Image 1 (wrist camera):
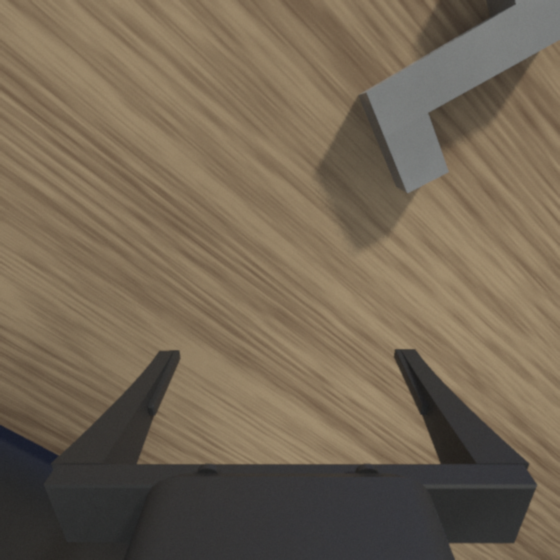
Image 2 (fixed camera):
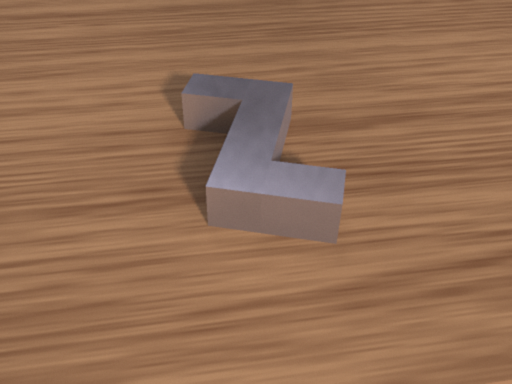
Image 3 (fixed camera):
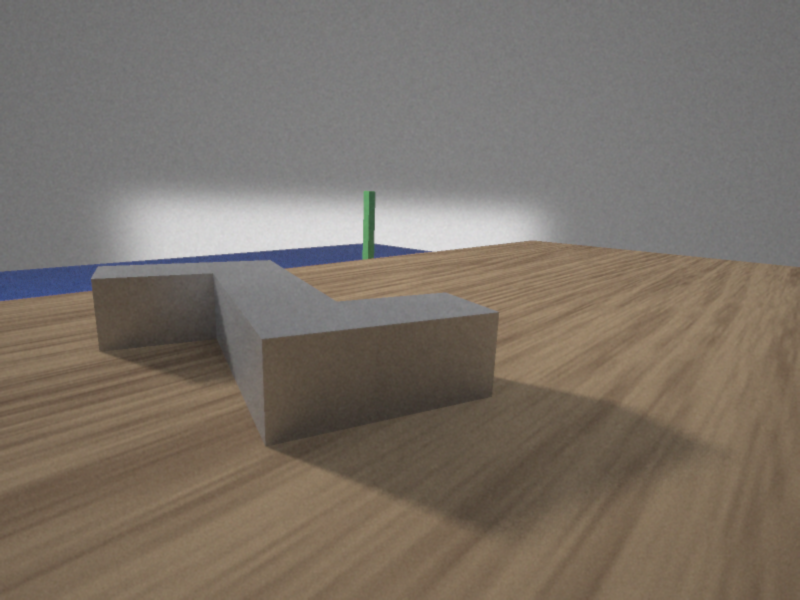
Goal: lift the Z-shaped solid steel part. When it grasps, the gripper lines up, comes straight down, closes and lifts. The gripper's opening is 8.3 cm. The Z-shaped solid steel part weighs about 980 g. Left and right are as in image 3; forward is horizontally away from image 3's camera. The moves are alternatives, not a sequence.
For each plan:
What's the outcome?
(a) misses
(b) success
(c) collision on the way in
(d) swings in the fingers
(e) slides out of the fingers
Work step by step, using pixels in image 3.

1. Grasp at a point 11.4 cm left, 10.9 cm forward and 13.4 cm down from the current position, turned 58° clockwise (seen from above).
Open fingertips: (133, 356) and (370, 324)
Their height above the table: 0.5 cm
Way in: clear.
The fingers overlap it by 2.1 cm from their tips.
Width at the pads: 2.6 cm
Once gripped, the pads press on it head-on.
Weight: about 980 g
Center of mass: (268, 322), 0.8 cm horizontally from the middle of where it's gripped
The pads can hold that.
Answer: b

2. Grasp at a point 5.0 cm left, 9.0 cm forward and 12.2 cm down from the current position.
Open fingertips: (443, 299) and (478, 382)
Their height above the table: 1.6 cm
Way in: clear.
The fingers overlap it by 0.9 cm from their tips.
They meet a corner or a slope.
That's too steep for friction to hold.
Answer: e
